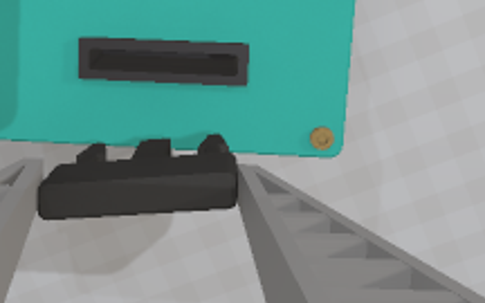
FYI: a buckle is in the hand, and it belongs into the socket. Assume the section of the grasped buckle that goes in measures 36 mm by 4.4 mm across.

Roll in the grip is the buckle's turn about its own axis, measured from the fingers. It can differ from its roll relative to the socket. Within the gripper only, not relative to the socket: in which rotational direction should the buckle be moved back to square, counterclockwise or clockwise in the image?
Clockwise
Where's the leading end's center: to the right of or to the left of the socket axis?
Left
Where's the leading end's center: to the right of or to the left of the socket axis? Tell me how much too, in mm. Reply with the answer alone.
Left, 1.0 mm
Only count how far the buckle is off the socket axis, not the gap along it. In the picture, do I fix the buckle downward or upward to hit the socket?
Fix it upward in the picture.
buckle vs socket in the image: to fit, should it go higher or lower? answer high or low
high
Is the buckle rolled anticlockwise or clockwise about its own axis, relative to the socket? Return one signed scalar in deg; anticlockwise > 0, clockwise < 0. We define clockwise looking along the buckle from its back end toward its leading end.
8.1
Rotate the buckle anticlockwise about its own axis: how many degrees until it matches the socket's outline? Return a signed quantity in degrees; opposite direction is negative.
-8.1
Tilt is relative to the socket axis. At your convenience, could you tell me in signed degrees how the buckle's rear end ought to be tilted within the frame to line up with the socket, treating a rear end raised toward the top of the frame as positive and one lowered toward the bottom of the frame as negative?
-2.1°
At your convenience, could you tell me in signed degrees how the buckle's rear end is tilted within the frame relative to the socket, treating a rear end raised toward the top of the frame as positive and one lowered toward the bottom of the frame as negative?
+2.1°
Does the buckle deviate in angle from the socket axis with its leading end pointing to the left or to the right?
Right
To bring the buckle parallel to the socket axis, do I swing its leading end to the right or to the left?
Left
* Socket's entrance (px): (162, 62)
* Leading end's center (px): (156, 147)
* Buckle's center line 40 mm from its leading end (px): (134, 196)
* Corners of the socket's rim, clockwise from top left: (88, 48), (238, 54), (237, 76), (88, 69)
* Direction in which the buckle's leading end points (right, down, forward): [0.14, -0.18, 0.97]
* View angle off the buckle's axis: 15.3 degrees
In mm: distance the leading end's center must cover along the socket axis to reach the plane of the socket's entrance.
Can't tell exactly from nearly end-on: about 0 to 11 mm. A side view would help.
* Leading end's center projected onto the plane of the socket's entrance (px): (157, 142)
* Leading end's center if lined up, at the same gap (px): (161, 65)
